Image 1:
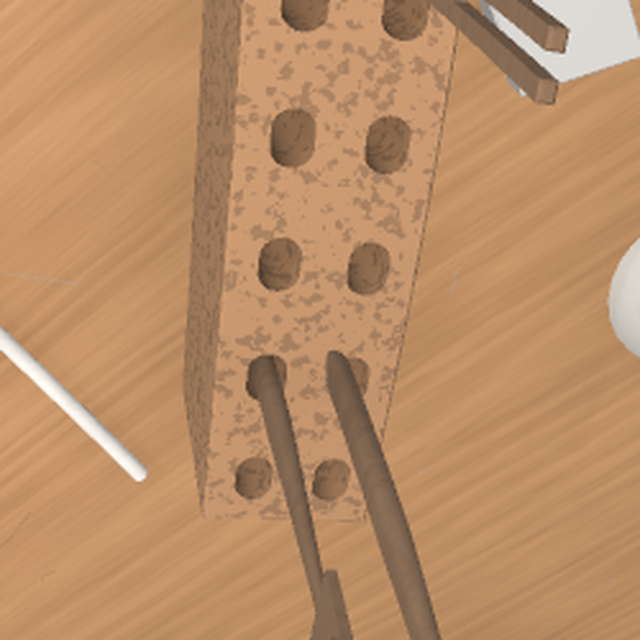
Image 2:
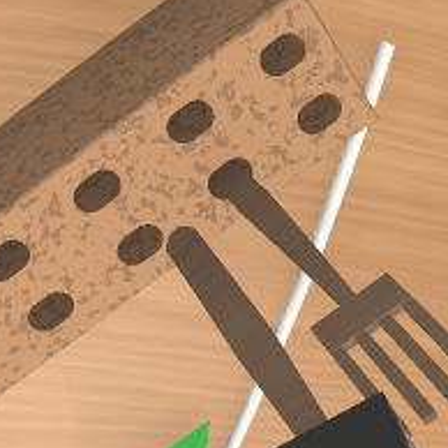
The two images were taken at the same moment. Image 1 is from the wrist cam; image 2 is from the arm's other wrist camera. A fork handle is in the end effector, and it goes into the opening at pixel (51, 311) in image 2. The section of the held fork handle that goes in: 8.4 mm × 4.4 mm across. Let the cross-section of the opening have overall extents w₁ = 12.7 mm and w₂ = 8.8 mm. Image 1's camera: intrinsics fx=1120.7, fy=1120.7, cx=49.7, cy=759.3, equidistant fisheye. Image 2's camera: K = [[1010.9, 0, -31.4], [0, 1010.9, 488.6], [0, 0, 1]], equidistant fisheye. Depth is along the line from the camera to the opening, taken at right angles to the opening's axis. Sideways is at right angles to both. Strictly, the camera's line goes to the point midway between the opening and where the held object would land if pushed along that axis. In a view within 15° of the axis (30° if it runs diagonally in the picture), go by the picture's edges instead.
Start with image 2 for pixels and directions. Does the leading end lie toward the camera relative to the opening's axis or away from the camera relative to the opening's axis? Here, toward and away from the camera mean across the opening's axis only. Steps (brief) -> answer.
Image 2: leading end at [177, 235], opening at [51, 311]
Image 1: leading end at [333, 360], opening at [293, 138]
Let g be the gap along the axis, d the offset away from image 2's camera, and s the offset to the right in image 2
s ≈ 35.6 mm
In image 2 it looks -6.1 mm out along the axis: 0.47 g + 0.87 d - 0.13 s = -6.1
In image 1 it looks 42.5 mm out along the axis: 0.4 g - 0.57 d + 0.72 s = 42.5
Solving: g = 22.5 mm, d = -13.8 mm
=> Toward
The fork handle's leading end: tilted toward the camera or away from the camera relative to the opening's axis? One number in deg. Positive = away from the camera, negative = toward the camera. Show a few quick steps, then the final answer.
If it were straight, the fork handle would be seen about 28° from end-on
It's seen about 27° from end-on
Its back end leans 28 - 27 = 1° toward the camera, so its leading end points away from the camera
=> 1
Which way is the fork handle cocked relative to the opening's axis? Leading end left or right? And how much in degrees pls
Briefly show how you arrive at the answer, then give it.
Leading end at [177, 235]
50 mm back along its center line: [249, 336]
If it were straight, that would be at [251, 336]
The difference has a component of 1.7 px left
At about 5.31 px/mm, that's 1.7 / 5.31 = 0.3 mm
Its back end leans asin(0.3 / 50) = 0° that way
=> 0°
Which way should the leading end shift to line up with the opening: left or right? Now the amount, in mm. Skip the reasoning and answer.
Left, 35.6 mm
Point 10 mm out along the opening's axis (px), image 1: [302, 157]
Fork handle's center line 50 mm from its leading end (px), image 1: [391, 528]
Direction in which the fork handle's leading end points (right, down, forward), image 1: [0.00, -0.79, 0.61]
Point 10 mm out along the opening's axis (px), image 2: [58, 329]
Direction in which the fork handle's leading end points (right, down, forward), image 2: [-0.09, -0.59, 0.81]
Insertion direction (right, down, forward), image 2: [-0.10, -0.59, 0.80]
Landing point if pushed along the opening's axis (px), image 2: [151, 201]
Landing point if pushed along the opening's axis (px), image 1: [312, 303]
